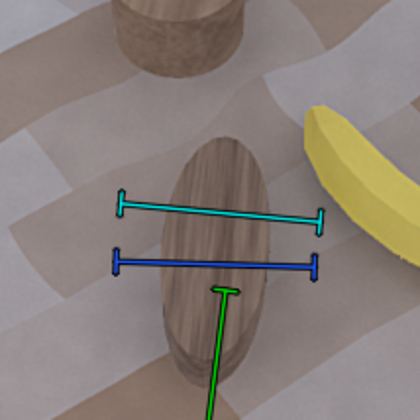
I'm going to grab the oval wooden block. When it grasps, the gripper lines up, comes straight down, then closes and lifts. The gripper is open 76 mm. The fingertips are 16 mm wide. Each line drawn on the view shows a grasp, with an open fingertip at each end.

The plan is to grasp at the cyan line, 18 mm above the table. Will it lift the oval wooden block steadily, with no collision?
Yes
